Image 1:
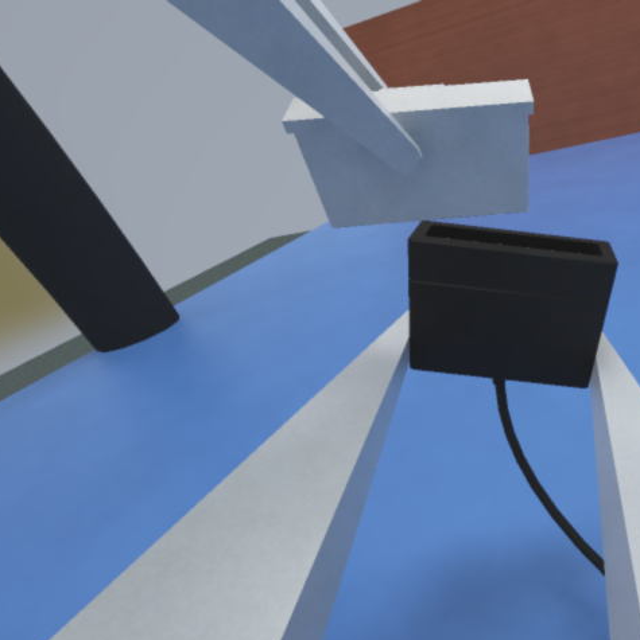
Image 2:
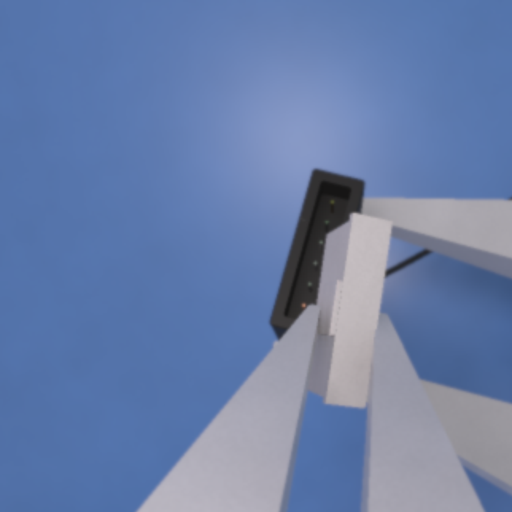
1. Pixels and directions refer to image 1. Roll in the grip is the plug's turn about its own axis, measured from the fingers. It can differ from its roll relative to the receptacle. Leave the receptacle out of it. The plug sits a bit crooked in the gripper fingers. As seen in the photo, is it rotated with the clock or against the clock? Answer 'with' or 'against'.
with

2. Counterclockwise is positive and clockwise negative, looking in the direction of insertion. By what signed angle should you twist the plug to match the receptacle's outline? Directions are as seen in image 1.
-8°

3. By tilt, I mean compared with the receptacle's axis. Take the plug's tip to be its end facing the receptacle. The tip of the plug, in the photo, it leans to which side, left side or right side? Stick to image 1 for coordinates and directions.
right

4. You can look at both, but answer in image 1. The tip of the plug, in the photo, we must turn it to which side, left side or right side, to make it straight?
left

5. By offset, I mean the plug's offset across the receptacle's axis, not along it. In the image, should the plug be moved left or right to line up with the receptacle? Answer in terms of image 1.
Right

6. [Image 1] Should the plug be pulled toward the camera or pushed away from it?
pushed

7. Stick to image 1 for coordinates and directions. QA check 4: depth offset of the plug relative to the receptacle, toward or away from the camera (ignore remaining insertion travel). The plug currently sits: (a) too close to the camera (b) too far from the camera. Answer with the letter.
a

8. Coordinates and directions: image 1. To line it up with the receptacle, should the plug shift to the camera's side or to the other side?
the other side

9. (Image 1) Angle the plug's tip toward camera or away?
toward

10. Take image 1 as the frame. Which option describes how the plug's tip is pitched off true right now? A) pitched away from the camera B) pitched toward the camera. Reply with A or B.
A
